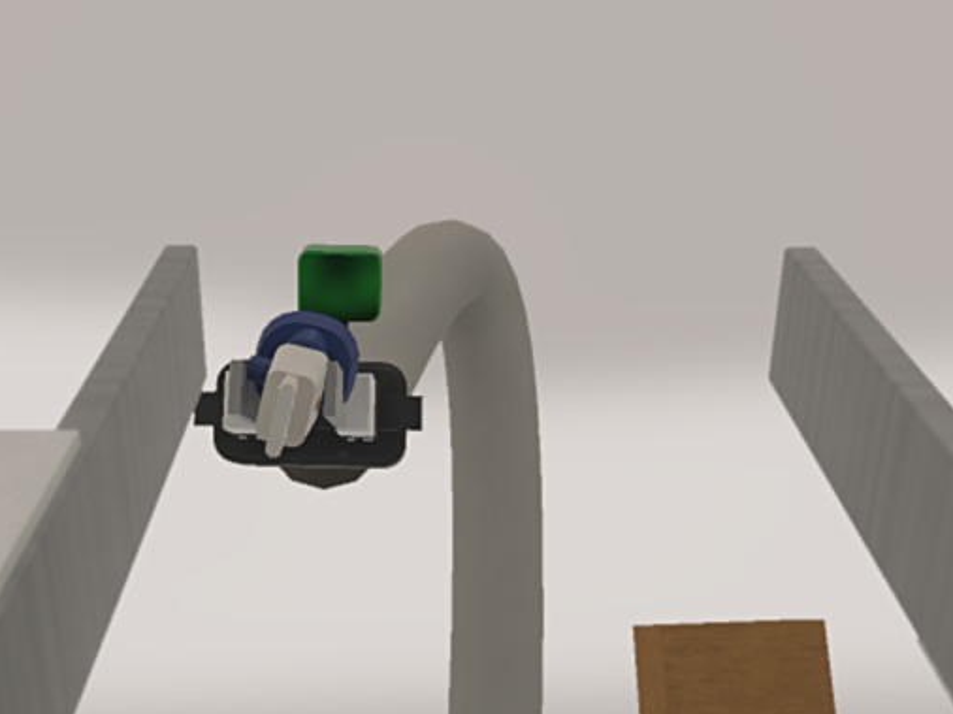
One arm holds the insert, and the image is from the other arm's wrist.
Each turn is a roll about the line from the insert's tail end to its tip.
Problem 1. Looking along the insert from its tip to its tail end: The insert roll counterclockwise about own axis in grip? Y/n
no
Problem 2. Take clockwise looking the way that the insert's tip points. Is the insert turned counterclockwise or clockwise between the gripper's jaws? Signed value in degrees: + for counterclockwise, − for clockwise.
13
